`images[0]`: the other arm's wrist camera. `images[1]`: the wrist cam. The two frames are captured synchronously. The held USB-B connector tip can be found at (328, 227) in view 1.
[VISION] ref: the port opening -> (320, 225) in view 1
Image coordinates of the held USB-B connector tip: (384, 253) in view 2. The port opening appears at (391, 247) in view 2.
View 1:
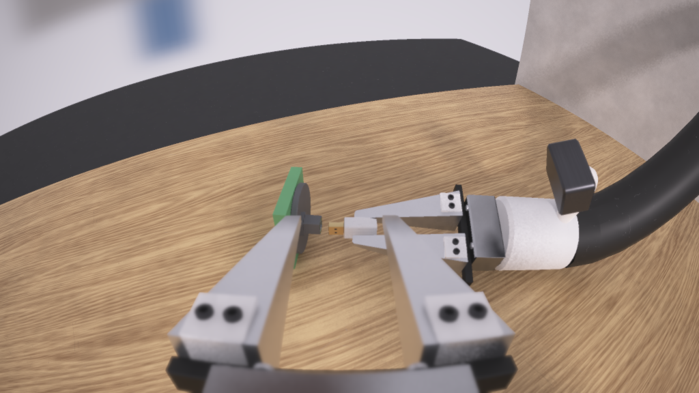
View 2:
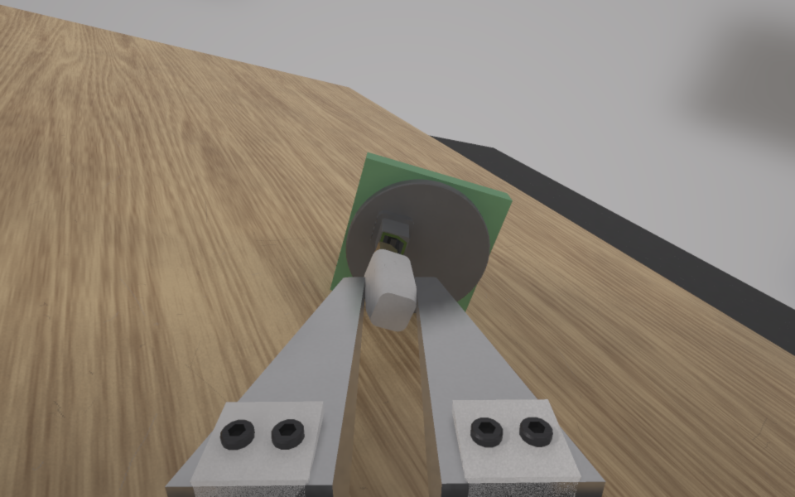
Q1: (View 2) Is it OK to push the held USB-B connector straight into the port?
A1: No. Swing the held USB-B connector's tail end 5 deg left, pivoting on its leading end. Turn it 5 deg counterclockwise, as seen from its tail end. Shift the held USB-B connector 3 mm right and 1 mm away from the camera. Then guide it straight in.
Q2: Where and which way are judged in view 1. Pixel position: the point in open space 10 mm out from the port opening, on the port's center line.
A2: (333, 225)
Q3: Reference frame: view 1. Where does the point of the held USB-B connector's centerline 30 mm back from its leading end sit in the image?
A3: (366, 228)
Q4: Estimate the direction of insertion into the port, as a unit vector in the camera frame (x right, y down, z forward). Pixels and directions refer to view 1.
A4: [-1.00, -0.06, 0.06]
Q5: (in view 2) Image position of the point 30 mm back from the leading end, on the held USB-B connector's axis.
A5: (391, 298)
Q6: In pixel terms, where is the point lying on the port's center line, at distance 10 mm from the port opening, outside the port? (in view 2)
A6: (391, 259)
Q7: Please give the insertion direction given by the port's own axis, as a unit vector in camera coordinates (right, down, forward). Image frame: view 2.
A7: [-0.01, -0.42, 0.91]
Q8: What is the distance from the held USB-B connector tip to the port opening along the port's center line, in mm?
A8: 7 mm
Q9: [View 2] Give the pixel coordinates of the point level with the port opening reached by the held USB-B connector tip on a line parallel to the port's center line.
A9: (385, 245)
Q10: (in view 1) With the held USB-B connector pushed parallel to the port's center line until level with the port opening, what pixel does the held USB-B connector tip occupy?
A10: (320, 227)
